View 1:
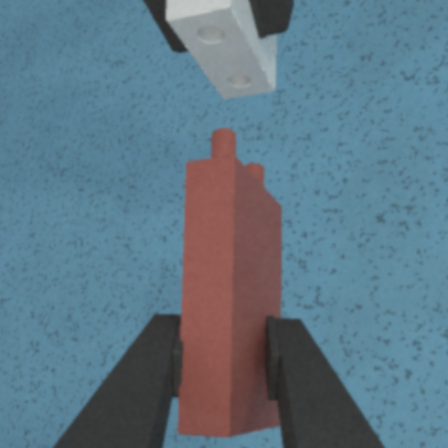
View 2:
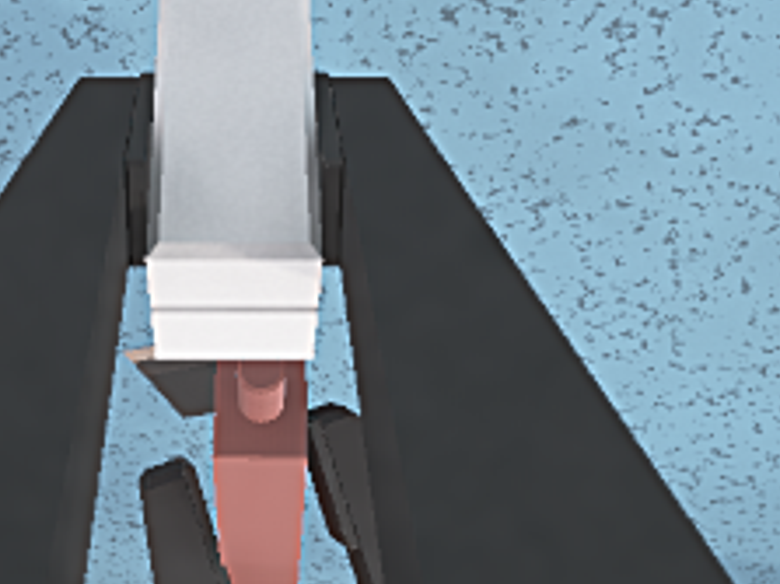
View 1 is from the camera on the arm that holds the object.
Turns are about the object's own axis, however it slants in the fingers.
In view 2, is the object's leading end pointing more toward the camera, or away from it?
Toward
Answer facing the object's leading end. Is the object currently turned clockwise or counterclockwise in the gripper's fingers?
Clockwise
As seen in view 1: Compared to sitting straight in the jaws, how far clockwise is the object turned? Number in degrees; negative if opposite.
-23
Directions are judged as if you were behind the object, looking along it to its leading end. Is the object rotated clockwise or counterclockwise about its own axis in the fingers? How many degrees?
Counterclockwise, 23°
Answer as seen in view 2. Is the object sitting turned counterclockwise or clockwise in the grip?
Clockwise
